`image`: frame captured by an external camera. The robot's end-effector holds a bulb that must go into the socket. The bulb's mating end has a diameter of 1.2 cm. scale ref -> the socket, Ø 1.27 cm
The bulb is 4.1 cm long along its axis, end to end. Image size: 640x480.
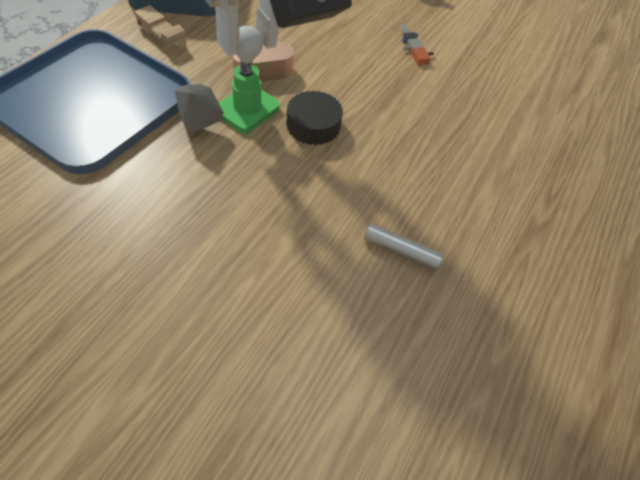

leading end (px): [245, 70]
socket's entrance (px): [246, 72]
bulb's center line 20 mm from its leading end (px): [246, 50]
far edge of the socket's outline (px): [246, 67]
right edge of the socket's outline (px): [253, 72]
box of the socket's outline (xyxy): [239, 67, 253, 76]
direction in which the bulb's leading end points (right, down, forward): [-0.15, 0.60, 0.78]
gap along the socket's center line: 0.8 mm
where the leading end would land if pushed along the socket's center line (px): [245, 71]
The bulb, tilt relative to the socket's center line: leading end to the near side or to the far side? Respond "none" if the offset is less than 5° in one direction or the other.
none
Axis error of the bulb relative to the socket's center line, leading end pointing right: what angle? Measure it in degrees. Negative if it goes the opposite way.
-5
